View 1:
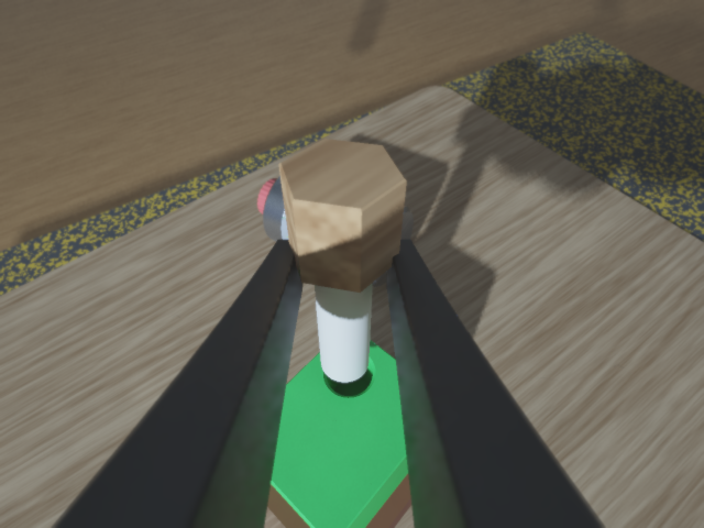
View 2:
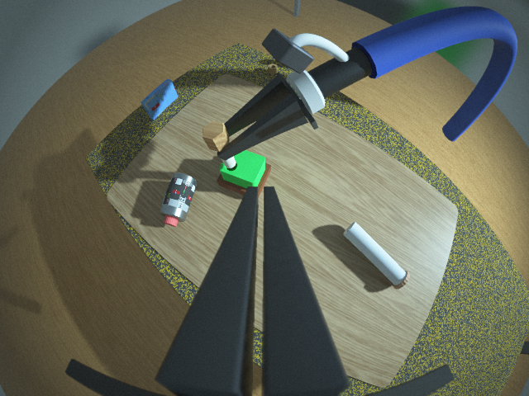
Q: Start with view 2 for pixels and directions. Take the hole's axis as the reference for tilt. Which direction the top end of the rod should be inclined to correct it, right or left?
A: It should be inclined to the right.
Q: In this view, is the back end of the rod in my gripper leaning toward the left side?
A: Yes
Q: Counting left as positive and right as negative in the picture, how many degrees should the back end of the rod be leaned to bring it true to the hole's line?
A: -7°
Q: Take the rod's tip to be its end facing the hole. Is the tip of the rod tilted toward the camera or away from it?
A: toward
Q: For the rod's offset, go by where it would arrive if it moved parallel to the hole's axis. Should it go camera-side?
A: No.
